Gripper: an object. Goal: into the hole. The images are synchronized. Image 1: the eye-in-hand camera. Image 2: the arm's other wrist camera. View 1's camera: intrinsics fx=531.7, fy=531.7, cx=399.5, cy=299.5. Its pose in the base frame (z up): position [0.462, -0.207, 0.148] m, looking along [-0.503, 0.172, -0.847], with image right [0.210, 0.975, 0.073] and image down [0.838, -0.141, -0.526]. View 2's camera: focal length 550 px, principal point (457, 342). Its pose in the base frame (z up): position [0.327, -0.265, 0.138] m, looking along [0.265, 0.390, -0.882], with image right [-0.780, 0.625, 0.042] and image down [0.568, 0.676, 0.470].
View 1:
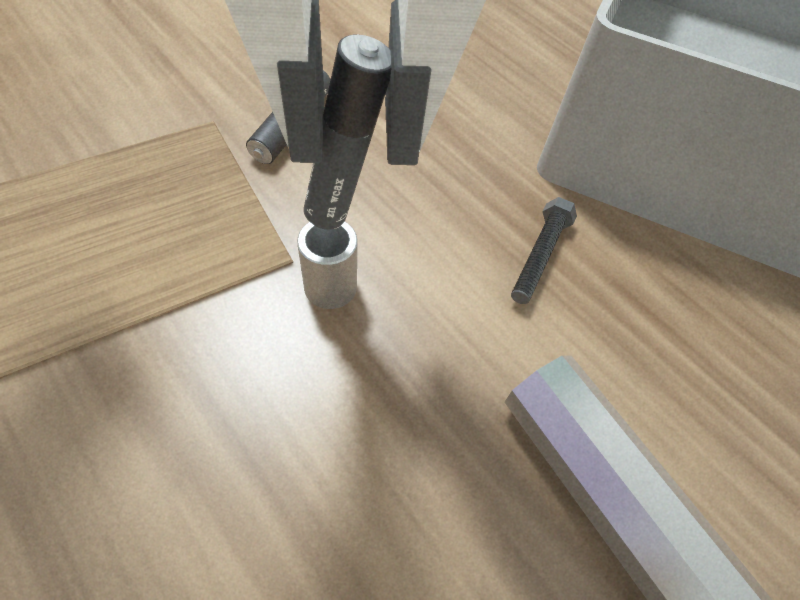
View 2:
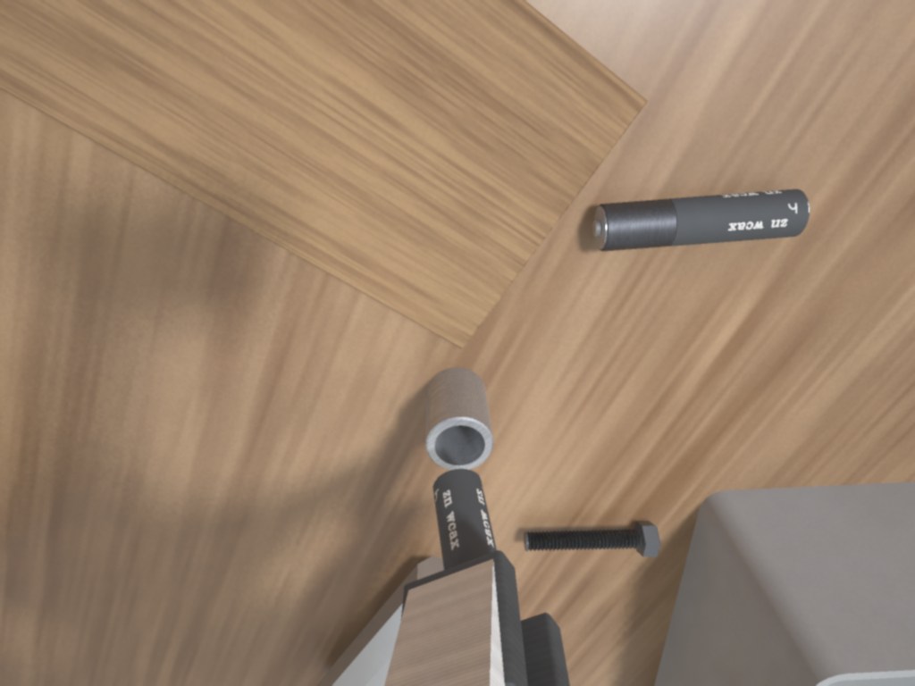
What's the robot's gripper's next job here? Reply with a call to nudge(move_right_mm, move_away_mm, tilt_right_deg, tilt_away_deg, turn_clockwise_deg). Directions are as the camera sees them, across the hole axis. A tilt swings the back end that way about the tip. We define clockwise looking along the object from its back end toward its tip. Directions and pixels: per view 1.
nudge(0.2, 1.3, -12, 1, 0)
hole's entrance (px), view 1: (327, 239)
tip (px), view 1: (324, 213)
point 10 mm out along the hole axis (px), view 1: (325, 214)
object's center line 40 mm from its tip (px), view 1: (362, 71)
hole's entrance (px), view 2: (459, 445)
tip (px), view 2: (456, 483)
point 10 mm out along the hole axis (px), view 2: (461, 475)
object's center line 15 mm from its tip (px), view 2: (468, 546)
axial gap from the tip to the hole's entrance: 12 mm
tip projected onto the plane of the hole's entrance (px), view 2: (454, 447)
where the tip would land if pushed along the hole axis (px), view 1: (326, 243)
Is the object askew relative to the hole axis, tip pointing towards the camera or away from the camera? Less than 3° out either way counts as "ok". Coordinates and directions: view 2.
towards
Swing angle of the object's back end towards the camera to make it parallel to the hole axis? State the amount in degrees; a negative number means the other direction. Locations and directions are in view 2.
11
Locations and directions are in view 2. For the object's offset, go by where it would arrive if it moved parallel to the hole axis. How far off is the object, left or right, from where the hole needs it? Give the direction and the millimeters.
1 mm left
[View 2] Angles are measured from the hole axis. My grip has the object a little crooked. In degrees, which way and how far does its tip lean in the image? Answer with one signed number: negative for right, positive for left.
6°
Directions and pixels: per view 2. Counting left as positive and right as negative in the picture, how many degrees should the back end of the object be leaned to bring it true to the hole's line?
6°
